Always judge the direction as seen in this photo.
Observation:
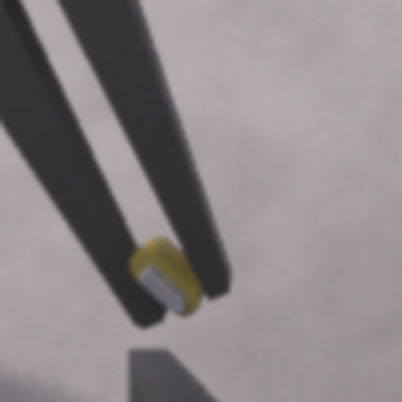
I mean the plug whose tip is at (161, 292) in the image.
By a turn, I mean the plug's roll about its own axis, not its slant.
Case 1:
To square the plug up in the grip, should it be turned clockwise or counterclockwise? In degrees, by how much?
Clockwise, 22°
